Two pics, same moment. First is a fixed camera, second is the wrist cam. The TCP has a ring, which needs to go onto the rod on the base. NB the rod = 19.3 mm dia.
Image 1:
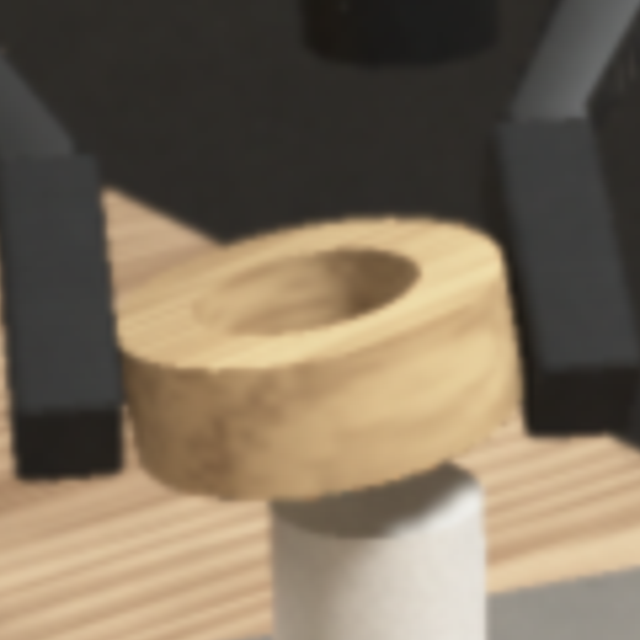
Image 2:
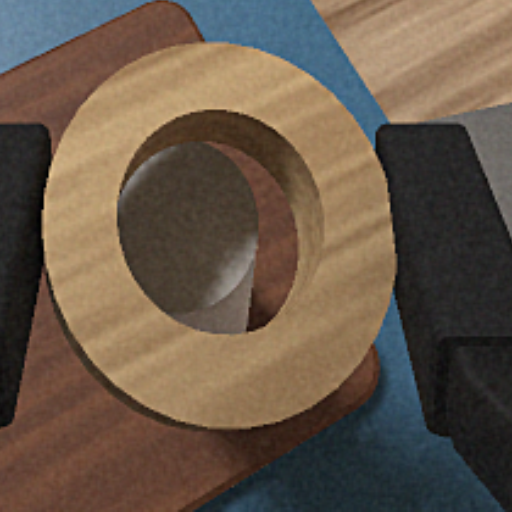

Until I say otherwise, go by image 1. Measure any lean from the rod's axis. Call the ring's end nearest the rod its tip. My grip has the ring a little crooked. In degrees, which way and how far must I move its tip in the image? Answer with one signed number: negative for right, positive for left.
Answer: 8°
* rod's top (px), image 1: (375, 493)
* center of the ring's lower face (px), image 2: (205, 238)
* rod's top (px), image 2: (175, 220)
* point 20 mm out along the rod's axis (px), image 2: (168, 170)
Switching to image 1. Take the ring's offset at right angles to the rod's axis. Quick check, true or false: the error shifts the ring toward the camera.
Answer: False
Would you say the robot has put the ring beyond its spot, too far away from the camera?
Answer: Yes
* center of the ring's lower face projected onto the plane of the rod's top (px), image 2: (205, 251)
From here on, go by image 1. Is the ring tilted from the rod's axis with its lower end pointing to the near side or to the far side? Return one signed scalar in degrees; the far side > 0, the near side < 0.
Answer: -1
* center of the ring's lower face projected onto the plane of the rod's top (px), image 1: (332, 482)
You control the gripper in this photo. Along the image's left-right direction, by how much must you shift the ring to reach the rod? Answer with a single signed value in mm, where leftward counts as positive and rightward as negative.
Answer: -3.8 mm
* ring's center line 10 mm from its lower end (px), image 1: (310, 316)
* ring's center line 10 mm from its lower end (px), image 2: (217, 220)
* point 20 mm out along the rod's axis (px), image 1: (368, 284)
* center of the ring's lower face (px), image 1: (330, 419)
